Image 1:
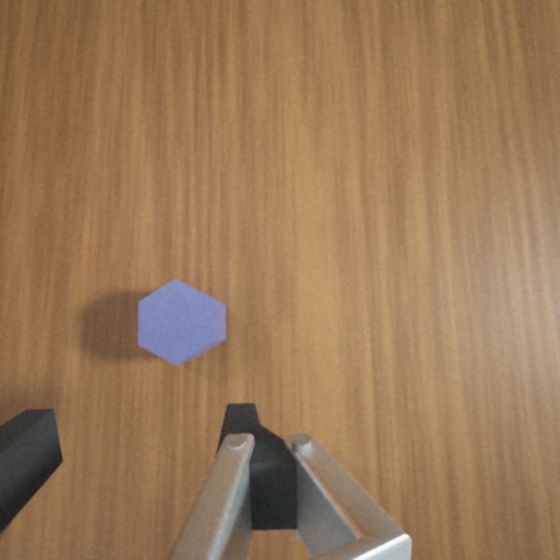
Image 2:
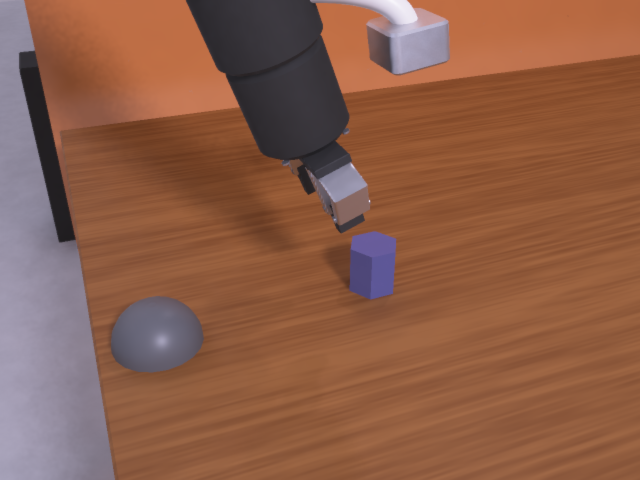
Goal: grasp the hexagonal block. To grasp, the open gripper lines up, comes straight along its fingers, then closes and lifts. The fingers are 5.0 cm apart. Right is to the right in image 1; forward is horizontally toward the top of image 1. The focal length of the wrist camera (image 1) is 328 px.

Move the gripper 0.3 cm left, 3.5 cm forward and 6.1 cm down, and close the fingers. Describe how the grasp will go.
It's held firmly, and lifts cleanly.

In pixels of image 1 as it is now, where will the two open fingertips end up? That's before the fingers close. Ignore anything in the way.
(141, 321) and (242, 318)

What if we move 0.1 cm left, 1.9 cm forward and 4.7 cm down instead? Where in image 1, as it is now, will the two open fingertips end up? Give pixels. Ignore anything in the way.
(130, 356) and (242, 353)
